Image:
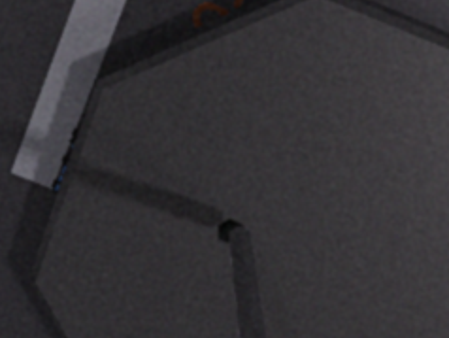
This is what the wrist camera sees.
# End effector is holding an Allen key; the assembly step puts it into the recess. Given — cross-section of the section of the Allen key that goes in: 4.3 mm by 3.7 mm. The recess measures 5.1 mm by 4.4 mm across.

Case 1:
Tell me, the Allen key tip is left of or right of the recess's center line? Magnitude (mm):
right, 1.7 mm

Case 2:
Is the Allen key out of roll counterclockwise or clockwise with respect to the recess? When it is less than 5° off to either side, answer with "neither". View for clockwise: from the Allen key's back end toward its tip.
neither

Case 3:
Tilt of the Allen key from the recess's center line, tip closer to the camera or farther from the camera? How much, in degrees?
farther, 5°

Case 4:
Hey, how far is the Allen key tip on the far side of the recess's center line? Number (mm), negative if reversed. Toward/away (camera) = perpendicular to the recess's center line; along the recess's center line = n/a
-1.6
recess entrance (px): (229, 232)
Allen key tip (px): (239, 237)
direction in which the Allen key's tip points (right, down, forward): [-0.05, -0.43, 0.90]
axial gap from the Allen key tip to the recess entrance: 5.9 mm
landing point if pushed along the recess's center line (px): (238, 223)
